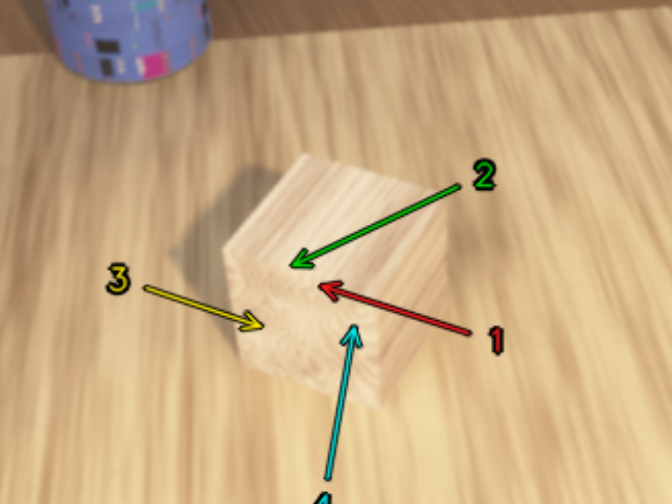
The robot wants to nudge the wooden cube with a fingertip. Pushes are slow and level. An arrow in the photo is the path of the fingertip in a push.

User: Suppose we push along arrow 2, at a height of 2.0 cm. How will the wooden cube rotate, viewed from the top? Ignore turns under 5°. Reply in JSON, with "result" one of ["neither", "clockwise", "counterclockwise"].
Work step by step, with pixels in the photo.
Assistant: The push goes from (458, 186) to (293, 265).
In the photo, it goes mostly left.
The center of mass is at (342, 280). Projected to the push's height, it's at (343, 291).
The push's line passes above the center of mass.
Pushing left, above the center of mass, turns it counterclockwise.
Answer: {"result": "counterclockwise"}
